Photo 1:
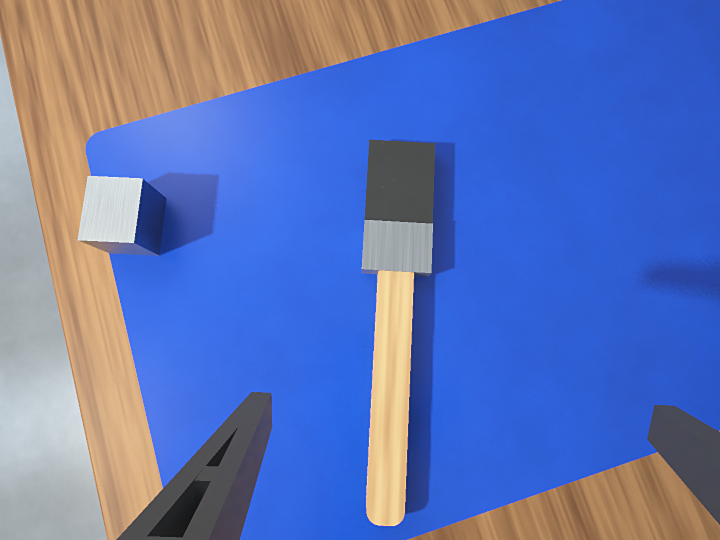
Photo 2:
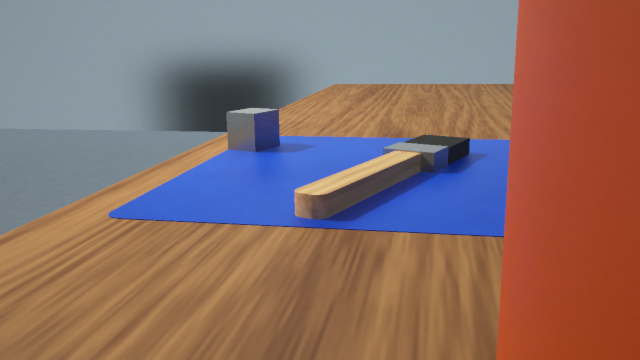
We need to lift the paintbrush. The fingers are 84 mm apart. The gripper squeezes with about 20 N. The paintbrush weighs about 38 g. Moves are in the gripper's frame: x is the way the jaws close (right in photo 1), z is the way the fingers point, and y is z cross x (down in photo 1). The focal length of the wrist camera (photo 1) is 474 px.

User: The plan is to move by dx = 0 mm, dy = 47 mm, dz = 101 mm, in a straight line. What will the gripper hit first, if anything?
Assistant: Nothing

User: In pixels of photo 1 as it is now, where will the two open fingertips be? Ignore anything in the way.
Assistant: [315, 382] and [500, 388]

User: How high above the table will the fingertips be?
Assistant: 29 mm
